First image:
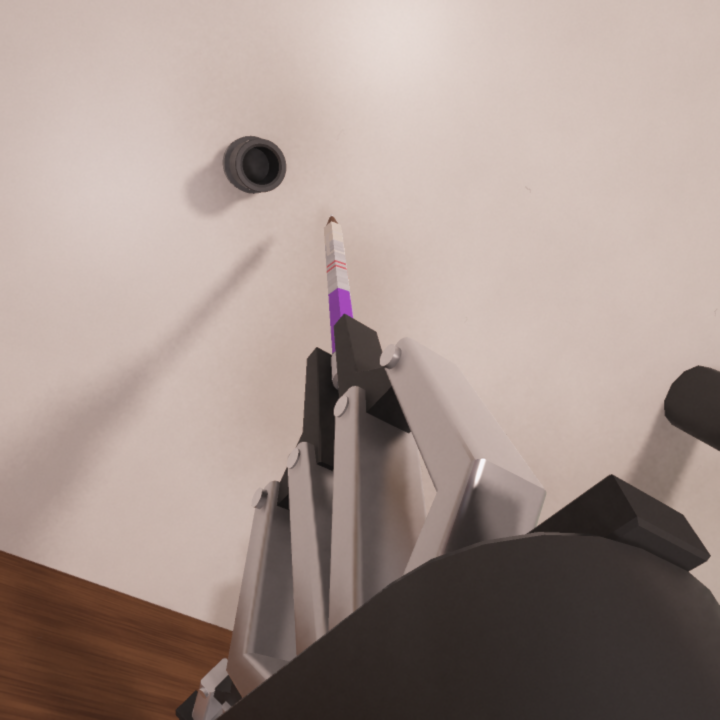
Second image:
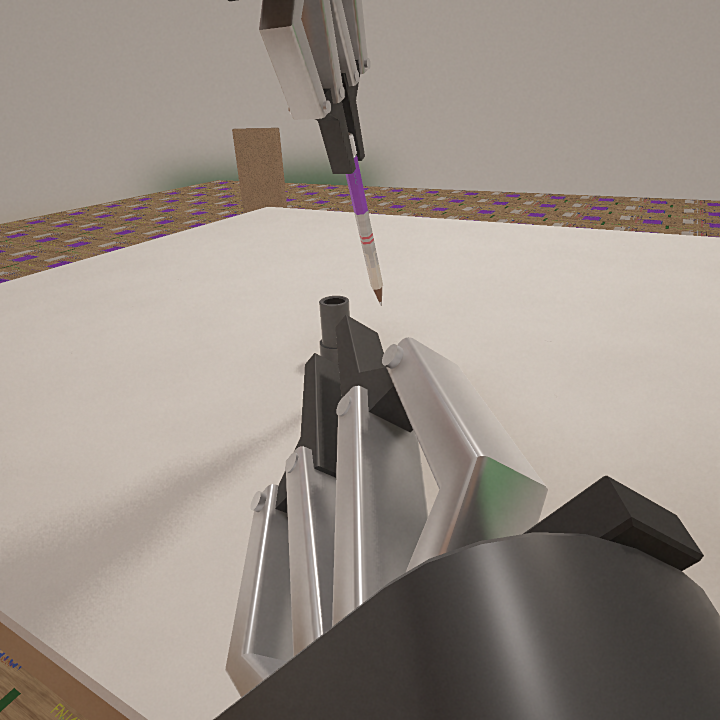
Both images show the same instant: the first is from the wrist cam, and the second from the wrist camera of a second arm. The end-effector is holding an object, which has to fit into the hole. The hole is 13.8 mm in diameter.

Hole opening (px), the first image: [261, 165]
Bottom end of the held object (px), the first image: [331, 214]
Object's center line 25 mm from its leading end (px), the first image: [334, 241]
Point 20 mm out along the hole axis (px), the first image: [268, 166]
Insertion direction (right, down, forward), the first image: [-0.30, -0.33, 0.90]
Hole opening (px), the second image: [334, 300]
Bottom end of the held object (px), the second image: [381, 305]
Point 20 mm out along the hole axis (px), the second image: [332, 270]
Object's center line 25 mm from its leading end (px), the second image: [374, 273]
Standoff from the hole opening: 0.3 mm
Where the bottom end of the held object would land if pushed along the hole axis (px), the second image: [381, 306]
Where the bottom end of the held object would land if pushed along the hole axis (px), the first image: [331, 214]

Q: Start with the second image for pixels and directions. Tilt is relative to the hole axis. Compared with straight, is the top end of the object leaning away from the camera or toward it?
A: Toward

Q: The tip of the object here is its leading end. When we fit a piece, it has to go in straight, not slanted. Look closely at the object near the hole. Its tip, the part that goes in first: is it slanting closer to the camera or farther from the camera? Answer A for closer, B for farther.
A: B

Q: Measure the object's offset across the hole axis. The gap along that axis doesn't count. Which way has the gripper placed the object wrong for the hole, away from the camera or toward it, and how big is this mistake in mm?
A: Toward the camera, 14.5 mm.

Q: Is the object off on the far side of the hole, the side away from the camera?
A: No

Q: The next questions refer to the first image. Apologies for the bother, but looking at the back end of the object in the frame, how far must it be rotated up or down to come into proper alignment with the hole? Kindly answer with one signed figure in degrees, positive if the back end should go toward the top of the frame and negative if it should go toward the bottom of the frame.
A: +17°

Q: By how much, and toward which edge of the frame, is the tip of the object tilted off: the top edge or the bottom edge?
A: 17° toward the top edge
